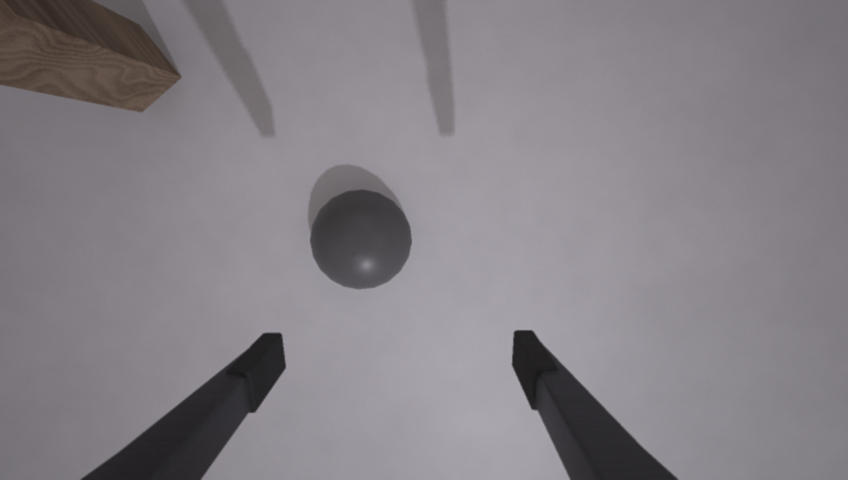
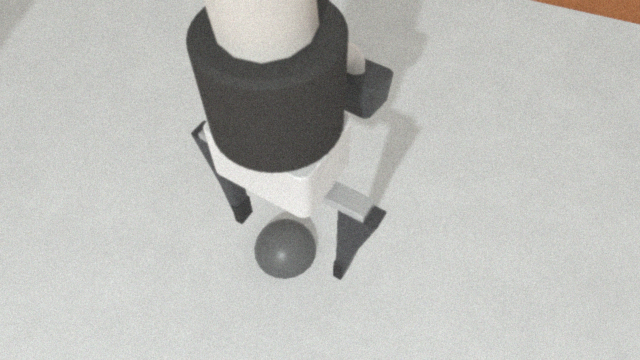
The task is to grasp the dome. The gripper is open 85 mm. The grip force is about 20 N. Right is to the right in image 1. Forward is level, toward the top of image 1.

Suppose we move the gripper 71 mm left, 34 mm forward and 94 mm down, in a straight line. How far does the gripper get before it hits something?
About 82 mm
